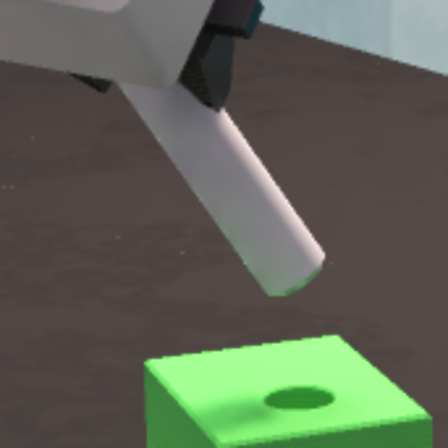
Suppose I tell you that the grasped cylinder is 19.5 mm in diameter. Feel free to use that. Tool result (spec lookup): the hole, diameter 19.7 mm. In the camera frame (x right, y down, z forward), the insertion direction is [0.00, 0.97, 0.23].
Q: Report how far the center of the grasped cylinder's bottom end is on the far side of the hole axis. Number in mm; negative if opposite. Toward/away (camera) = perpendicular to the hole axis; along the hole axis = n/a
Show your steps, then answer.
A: Leading end at (299, 279), hole at (299, 397)
Gap along the axis ≈ 30.4 mm
Pushed straight in, it lands at (301, 382)
Its miss has a component of 14.3 px away from the camera
Scale that way ≈ 1.19 px/mm
Offset = 14.3 / 1.19 = 12.0 mm
Answer: 12.0

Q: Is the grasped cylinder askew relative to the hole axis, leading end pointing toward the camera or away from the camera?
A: Away

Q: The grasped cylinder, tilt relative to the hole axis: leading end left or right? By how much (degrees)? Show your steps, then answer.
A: Leading end at (299, 279)
50 mm back along its center line: (198, 135)
If it were straight, that would be at (295, 103)
The difference has a component of 97.8 px left
At about 3.69 px/mm, that's 97.8 / 3.69 = 26.5 mm
Its rear end leans asin(26.5 / 50) = 32° that way, so its leading end points right
Answer: Right, 32 degrees
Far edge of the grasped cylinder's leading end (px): (298, 270)
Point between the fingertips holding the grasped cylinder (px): (164, 90)
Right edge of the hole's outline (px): (334, 396)
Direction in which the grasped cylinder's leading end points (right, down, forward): [0.52, 0.80, 0.29]
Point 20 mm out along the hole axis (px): (297, 328)
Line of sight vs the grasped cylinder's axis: 73 degrees
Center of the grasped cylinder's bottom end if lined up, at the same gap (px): (296, 291)
